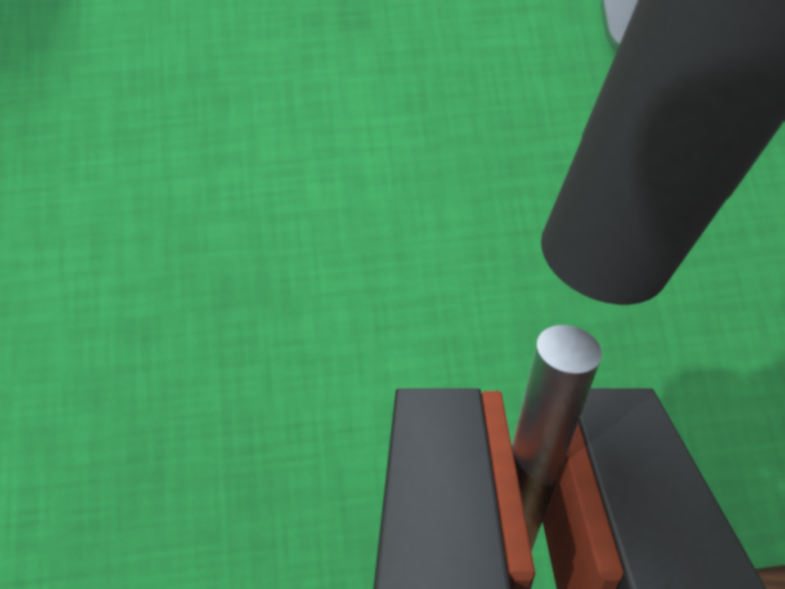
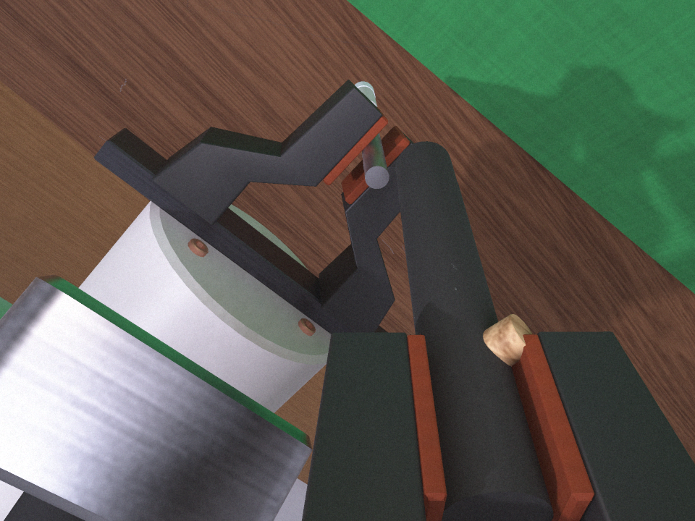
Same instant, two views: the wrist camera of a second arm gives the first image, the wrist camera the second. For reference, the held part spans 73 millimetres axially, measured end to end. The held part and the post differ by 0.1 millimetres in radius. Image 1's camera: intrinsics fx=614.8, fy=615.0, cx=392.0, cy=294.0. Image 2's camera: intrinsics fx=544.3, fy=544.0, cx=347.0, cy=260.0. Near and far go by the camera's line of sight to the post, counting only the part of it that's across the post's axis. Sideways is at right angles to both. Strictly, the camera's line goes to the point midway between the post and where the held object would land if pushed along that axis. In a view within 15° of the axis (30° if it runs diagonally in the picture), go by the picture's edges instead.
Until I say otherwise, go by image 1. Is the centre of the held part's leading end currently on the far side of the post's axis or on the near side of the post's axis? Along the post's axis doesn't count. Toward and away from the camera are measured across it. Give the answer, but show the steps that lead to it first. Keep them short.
Image 1: leading end at [603, 256], post at [569, 348]
Image 2: leading end at [423, 165], post at [377, 177]
Let g be the gap along the axis, d the offset away from image 1's camera, and s the offset to the right in image 1
s ≈ 0.4 mm
In image 1 it looks 8.7 mm out along the axis: 0.69 g + 0.72 d = 8.7
In image 2 it looks 9.7 mm across the axis (right is positive): 0.98 d + 0.21 s = 9.7
Solving: g = 2.4 mm, d = 9.8 mm
Final answer: far side
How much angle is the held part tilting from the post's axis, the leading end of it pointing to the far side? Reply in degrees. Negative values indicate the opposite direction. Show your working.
If it were straight, the held part would be seen about 52° from end-on
It's seen about 48° from end-on
Its tail end leans 52 - 48 = 4° to the near side, so its leading end points to the far side
Final answer: 4
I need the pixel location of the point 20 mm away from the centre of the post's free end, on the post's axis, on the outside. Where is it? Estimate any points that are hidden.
[637, 120]
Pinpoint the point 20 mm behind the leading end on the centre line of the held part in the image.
[719, 44]
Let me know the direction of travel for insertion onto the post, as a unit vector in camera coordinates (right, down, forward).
[0.00, 0.72, 0.69]
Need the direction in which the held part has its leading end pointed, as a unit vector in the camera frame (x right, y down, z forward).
[-0.10, 0.62, 0.78]
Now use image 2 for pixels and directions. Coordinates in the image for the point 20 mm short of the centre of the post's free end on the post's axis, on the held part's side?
[384, 217]
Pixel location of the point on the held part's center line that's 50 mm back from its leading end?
[460, 351]
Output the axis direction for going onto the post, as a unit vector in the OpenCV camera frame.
[-0.01, -0.49, 0.87]
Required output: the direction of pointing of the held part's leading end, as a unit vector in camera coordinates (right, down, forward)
[0.01, -0.63, 0.77]
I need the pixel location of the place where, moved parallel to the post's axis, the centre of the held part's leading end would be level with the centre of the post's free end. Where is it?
[421, 162]
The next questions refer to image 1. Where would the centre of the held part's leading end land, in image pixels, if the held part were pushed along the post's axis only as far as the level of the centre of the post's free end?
[597, 275]
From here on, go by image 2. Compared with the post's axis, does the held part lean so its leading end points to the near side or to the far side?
near side
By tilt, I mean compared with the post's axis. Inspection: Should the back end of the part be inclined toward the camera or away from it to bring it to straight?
The back end should be inclined 9° toward the camera.
